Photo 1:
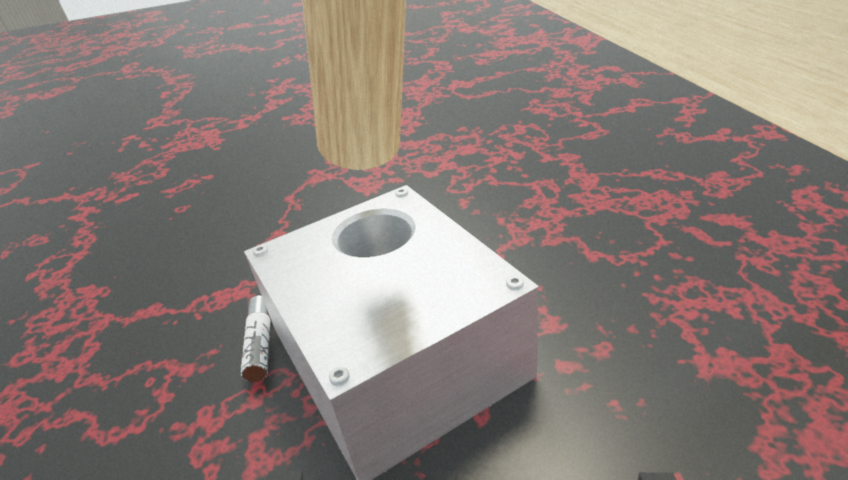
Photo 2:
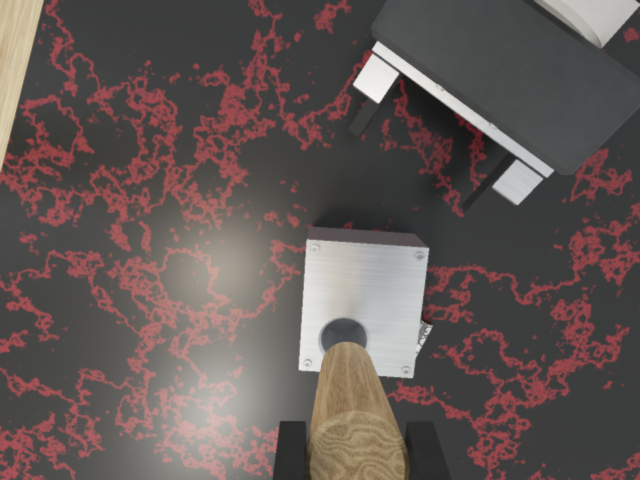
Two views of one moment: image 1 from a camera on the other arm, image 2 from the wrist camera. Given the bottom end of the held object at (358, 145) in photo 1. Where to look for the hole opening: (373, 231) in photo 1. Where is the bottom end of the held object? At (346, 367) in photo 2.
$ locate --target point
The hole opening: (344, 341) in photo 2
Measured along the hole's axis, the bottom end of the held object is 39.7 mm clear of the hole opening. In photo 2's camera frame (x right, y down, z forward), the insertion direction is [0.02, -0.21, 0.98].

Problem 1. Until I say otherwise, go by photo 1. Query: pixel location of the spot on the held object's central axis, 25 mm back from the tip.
(357, 85)
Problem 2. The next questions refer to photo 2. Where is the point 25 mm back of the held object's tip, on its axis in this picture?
(348, 378)
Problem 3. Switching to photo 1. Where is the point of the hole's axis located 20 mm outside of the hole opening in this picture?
(364, 189)
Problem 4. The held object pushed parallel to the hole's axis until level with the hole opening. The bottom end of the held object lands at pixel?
(377, 234)
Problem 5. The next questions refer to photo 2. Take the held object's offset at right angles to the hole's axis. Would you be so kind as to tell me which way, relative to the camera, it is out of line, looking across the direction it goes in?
Toward the camera
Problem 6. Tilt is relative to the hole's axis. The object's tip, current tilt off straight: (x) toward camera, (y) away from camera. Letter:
y
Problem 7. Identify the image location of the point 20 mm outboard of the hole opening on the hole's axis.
(345, 355)
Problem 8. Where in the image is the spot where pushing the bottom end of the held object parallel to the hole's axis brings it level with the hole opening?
(344, 337)
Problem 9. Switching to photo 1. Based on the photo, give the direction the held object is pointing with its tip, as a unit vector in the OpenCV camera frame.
[-0.07, 0.66, 0.75]
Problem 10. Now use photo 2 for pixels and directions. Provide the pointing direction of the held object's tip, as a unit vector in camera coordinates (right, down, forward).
[0.04, 0.08, 1.00]
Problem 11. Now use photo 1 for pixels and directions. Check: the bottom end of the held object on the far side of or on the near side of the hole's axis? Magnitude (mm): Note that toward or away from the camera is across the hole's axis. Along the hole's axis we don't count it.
2.7 mm to the near side
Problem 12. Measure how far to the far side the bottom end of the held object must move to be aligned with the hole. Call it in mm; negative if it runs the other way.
2.7
